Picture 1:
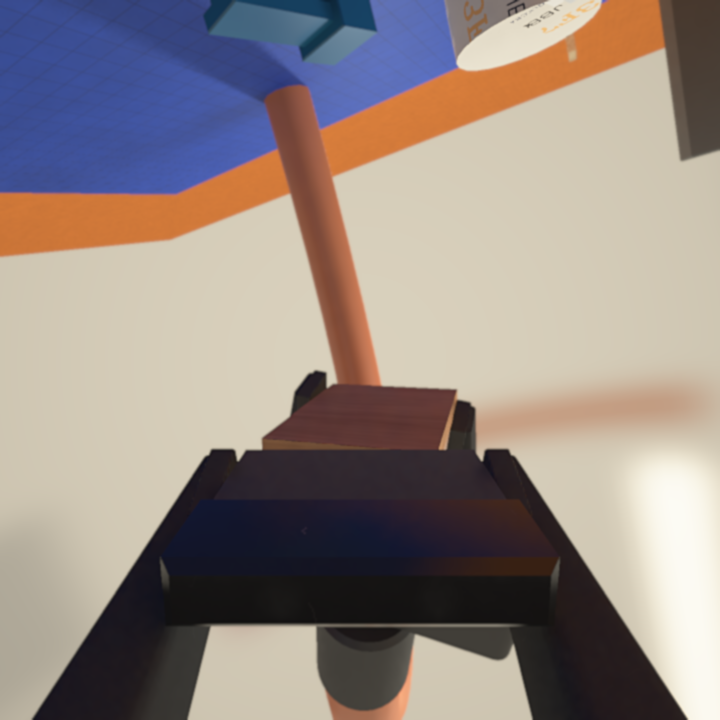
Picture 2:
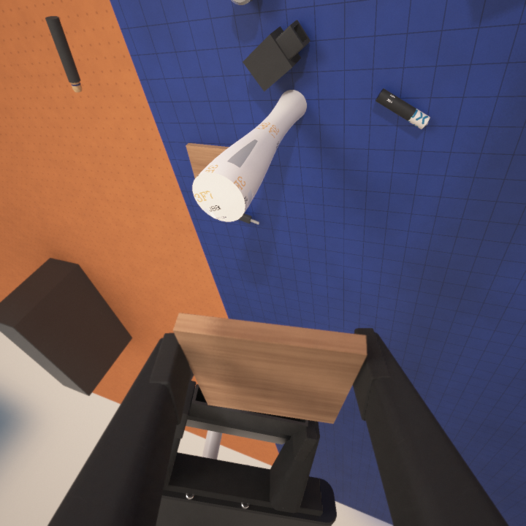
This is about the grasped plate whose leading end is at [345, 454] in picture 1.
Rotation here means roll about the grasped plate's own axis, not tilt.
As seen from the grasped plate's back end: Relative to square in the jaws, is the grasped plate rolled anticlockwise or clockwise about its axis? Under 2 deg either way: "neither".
Clockwise
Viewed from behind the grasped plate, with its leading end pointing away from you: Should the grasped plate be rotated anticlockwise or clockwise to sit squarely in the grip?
Anticlockwise
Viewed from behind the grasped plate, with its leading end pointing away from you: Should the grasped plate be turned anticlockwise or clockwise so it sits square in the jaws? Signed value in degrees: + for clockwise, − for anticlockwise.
-9.4
